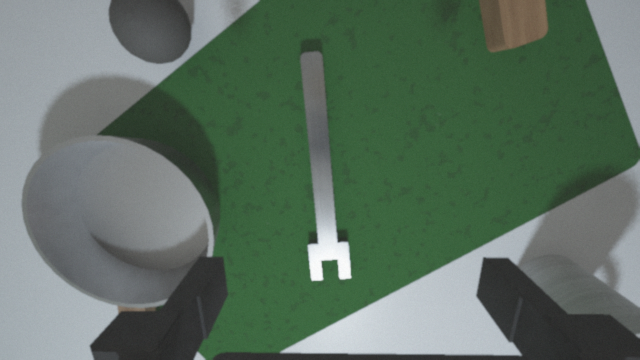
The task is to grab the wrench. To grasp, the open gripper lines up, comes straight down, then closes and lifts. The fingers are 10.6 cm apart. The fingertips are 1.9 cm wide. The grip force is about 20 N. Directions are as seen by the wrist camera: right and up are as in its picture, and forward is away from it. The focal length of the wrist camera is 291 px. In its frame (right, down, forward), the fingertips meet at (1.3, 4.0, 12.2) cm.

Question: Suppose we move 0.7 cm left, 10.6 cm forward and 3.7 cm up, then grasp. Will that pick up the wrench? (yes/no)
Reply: yes
